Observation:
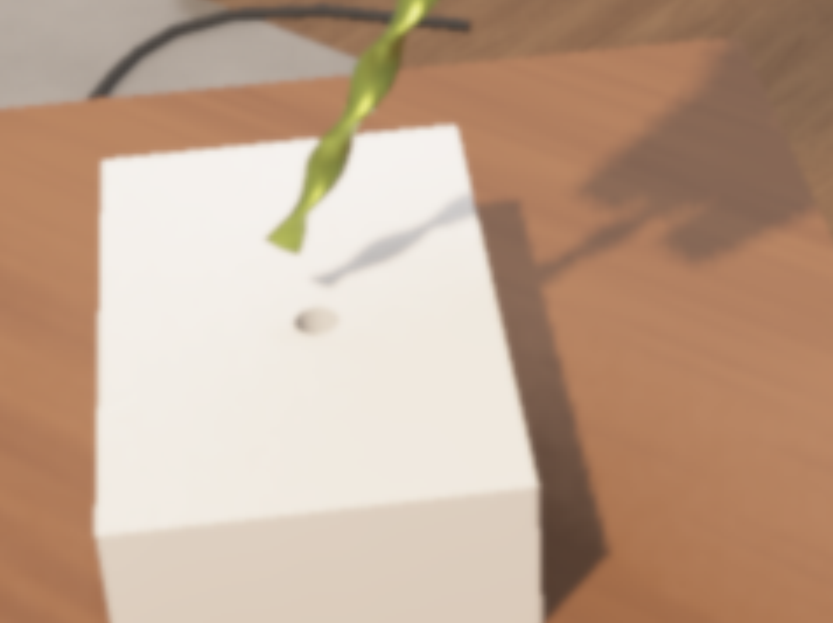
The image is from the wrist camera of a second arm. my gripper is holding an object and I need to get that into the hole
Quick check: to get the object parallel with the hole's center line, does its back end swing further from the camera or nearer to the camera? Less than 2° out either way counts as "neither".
Nearer
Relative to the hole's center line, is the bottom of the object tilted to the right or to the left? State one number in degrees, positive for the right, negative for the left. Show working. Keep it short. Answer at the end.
Bottom at [282, 247]
20 mm back along its center line: [368, 85]
If it were straight, that would be at [265, 82]
The difference has a component of 103.3 px to the right
At about 10.0 px/mm, that's 103.3 / 10.0 = 10.3 mm
Its back end leans asin(10.3 / 20) = 31° that way, so its bottom points to the left
Answer: -31
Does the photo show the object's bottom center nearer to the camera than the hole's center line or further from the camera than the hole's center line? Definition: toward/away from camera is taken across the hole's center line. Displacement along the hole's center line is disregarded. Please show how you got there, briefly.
Bottom at [282, 247], hole at [316, 320]
Gap along the axis ≈ 8.4 mm
Pushed straight in, it lands at [288, 311]
Its miss has a component of 12.4 px further from the camera
Scale that way ≈ 5.7 px/mm
Offset = 12.4 / 5.7 = 2.2 mm
Answer: Further
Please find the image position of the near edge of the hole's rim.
[317, 335]
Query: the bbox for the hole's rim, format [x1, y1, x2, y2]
[292, 306, 339, 335]
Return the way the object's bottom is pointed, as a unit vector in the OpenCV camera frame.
[-0.46, 0.83, 0.31]
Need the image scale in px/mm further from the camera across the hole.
5.7
